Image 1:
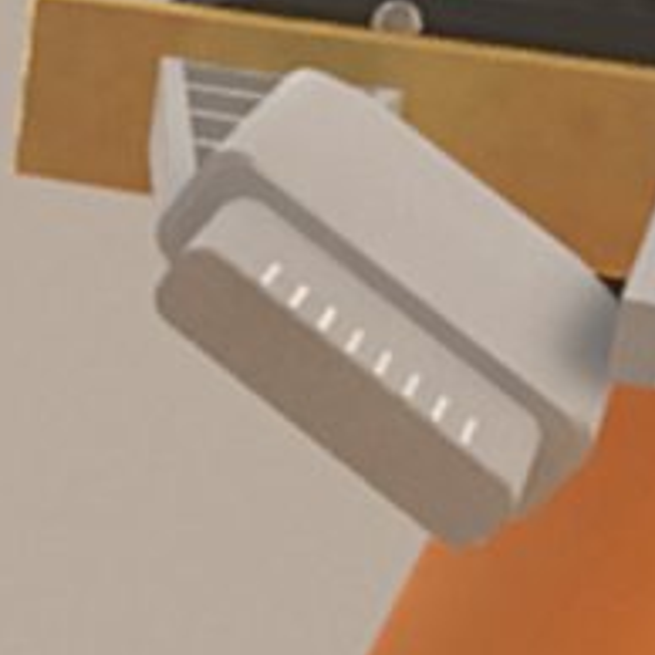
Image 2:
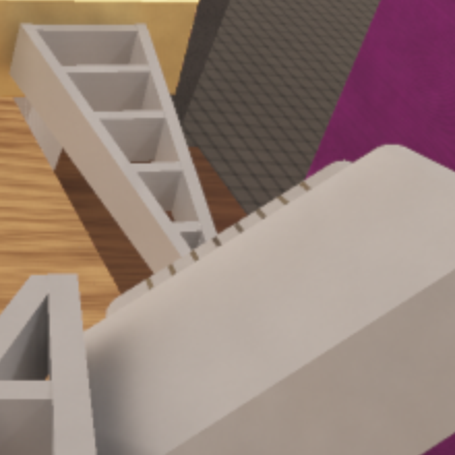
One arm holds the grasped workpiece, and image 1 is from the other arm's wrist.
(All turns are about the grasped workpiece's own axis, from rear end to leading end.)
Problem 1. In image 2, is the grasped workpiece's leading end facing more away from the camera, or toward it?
Away
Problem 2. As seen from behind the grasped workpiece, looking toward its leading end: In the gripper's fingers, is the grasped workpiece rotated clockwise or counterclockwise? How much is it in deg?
31° counterclockwise
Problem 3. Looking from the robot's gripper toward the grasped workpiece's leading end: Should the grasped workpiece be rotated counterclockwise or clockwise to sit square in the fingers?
Clockwise
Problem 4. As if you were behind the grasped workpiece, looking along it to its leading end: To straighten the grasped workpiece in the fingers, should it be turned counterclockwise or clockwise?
Clockwise
